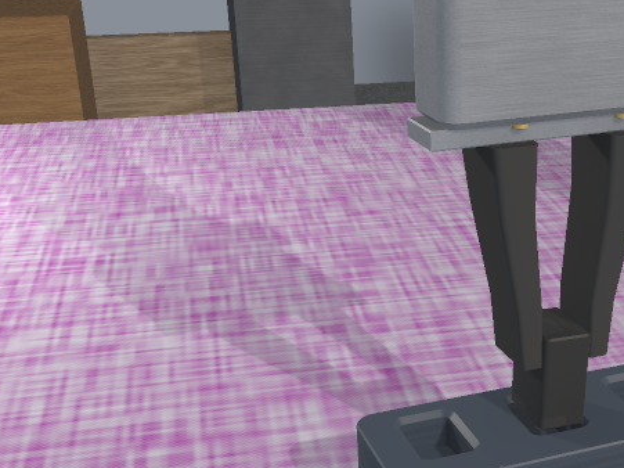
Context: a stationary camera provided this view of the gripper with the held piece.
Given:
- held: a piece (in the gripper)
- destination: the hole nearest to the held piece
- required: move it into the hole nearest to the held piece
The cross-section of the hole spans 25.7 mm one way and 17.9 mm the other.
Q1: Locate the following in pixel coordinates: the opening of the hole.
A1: (544, 411)

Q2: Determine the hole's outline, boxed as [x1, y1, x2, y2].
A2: [504, 390, 585, 433]

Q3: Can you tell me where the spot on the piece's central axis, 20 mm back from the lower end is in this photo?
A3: (550, 357)

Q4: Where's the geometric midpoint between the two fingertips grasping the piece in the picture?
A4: (550, 349)

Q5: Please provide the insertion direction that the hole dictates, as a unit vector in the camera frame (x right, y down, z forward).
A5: [0.00, 0.91, 0.41]

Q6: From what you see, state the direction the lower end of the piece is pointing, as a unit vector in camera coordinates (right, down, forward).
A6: [-0.04, 0.92, 0.40]

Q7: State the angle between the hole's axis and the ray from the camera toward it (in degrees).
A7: 61

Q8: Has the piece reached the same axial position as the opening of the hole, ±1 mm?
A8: Yes

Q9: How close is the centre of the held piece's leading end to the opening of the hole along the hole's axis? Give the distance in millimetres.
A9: 0.4 mm

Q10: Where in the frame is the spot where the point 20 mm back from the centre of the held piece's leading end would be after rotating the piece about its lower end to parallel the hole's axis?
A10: (548, 358)

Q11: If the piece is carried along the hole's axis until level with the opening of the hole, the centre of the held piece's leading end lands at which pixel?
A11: (546, 412)

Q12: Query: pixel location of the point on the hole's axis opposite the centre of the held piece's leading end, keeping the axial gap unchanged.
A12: (544, 409)

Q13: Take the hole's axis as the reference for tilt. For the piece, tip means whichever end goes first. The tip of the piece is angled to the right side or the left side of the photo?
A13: It is angled to the left side.

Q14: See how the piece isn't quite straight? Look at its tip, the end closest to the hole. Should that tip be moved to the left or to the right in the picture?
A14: Right

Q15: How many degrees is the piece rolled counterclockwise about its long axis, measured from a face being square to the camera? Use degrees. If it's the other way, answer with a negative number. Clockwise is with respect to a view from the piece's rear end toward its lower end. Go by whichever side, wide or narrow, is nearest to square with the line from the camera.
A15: +28
